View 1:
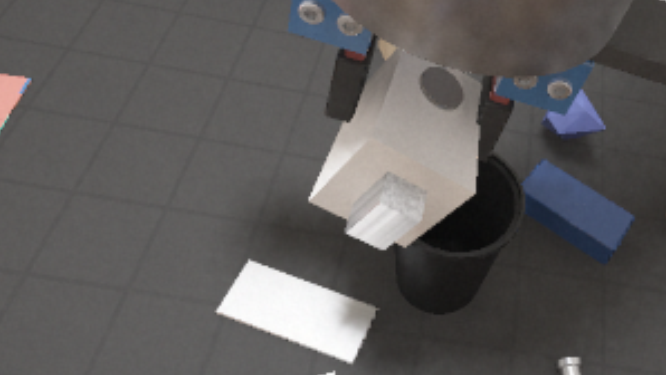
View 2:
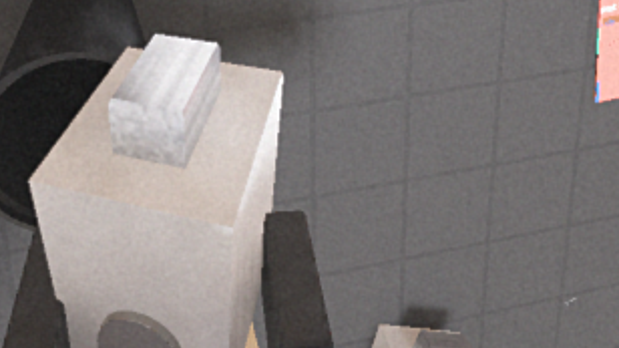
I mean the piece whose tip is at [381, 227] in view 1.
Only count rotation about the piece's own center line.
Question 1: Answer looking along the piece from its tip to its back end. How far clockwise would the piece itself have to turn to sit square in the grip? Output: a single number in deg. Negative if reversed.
-19

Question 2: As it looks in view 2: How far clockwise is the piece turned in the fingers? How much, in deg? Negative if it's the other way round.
19

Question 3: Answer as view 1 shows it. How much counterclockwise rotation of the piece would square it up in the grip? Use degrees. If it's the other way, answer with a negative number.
19

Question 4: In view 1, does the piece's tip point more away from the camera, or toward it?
Toward
